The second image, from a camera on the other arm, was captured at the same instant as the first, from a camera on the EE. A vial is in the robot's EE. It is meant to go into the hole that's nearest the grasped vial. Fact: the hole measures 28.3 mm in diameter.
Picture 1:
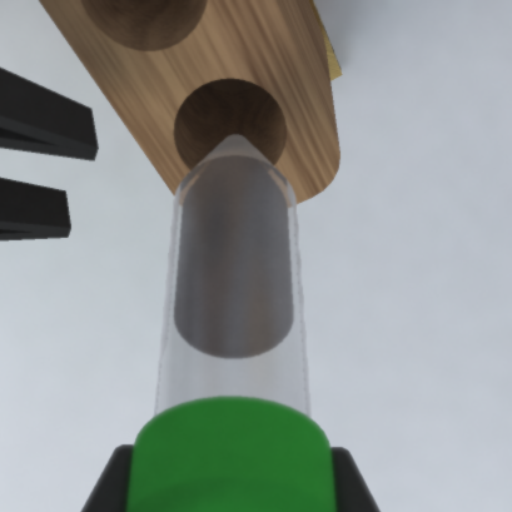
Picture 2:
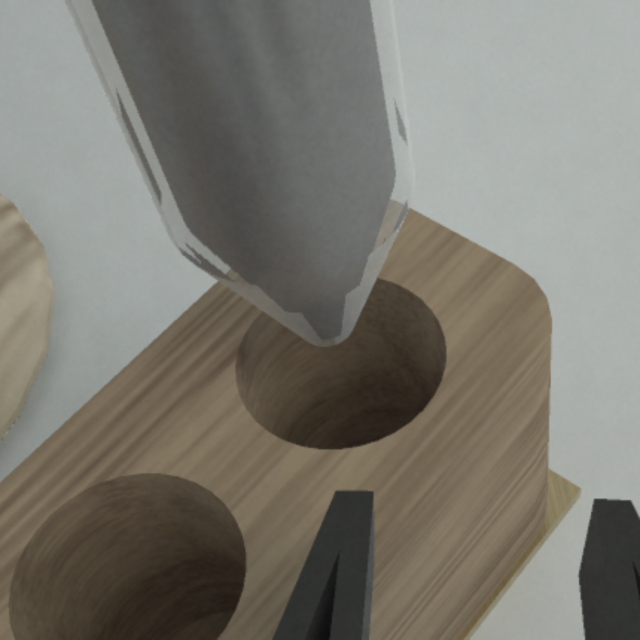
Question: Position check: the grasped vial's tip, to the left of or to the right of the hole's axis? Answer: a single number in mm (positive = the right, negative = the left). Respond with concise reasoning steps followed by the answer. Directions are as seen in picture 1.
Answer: Tip at (235, 147), hole at (230, 135)
Gap along the axis ≈ 5.8 mm
Pushed straight in, it lands at (235, 134)
Its miss has a component of 5.6 px to the right
Scale that way ≈ 4.0 px/mm
Offset = 5.6 / 4.0 = 1.4 mm
Final answer: 1.4
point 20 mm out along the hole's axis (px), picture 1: (229, 184)
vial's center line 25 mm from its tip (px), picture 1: (234, 212)
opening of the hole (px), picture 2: (340, 357)
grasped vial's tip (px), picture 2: (327, 324)
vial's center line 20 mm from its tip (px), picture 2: (297, 217)
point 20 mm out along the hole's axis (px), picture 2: (313, 259)
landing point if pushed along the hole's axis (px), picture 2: (334, 351)
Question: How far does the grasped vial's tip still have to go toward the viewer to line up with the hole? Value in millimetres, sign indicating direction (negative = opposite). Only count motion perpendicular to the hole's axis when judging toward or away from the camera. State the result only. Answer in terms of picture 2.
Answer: 1.3
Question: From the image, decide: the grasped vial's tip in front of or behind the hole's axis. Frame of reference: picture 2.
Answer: behind
